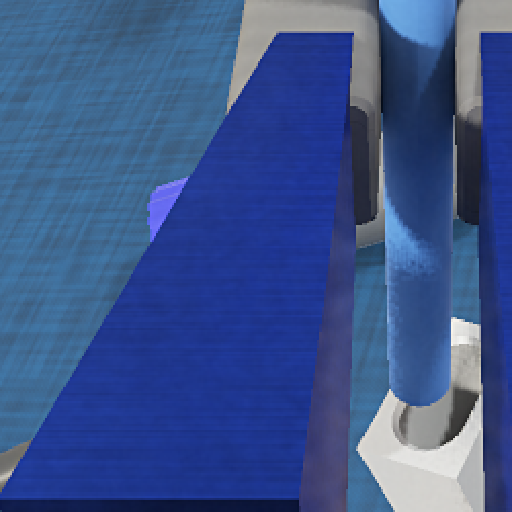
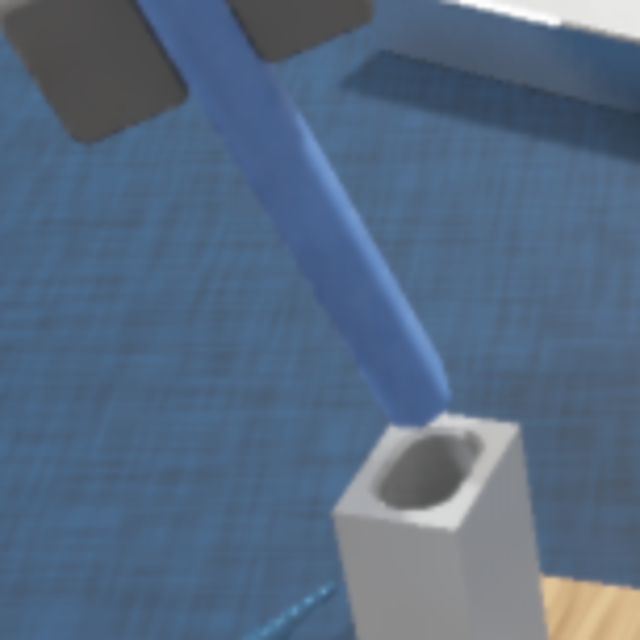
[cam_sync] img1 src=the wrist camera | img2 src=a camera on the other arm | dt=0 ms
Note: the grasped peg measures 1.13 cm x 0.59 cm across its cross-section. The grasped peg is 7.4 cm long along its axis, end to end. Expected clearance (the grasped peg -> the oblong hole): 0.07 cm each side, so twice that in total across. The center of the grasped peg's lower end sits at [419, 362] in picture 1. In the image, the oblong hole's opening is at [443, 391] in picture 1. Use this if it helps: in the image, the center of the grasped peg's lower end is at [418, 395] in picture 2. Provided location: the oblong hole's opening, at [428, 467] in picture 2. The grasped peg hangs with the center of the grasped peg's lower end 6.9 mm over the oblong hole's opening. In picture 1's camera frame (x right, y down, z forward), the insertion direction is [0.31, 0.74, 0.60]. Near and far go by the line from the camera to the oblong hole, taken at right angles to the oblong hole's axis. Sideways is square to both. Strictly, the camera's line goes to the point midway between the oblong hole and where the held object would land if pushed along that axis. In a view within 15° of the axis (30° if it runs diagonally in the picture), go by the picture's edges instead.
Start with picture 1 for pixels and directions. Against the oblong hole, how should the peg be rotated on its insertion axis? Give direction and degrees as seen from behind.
Clockwise 28°
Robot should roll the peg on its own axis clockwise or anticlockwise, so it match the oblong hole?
clockwise
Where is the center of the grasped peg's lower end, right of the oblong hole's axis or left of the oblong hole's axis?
Left
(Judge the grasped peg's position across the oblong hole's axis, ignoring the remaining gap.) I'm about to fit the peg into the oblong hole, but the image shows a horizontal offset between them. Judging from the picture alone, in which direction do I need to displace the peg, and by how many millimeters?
Right, 0.7 mm.
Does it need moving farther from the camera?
Yes.
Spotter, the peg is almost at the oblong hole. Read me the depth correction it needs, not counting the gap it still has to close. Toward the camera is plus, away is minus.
-1.1 mm
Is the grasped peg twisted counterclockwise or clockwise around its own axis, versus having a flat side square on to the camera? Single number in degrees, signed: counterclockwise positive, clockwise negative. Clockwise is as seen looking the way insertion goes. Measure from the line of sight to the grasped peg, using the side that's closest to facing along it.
-1
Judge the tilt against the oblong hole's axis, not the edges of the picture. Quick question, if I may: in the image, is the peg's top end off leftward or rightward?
It is off 17° rightward.
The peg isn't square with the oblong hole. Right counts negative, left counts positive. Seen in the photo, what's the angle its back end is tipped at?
-17°
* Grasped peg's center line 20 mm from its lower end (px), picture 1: [419, 221]
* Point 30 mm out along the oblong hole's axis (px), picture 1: [342, 198]
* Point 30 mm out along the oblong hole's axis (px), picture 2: [378, 172]
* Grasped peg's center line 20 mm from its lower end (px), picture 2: [314, 218]
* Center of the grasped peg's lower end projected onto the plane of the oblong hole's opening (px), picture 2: [429, 459]
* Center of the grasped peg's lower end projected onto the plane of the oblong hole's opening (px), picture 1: [441, 402]
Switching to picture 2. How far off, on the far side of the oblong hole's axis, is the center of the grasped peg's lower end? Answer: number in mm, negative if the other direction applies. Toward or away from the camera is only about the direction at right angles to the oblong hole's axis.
1.3
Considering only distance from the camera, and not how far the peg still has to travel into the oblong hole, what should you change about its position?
Move it closer to the camera
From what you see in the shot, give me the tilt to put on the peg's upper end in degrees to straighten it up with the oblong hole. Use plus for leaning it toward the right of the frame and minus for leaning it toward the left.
18°
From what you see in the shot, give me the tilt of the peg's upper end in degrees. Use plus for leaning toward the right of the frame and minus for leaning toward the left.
-18°
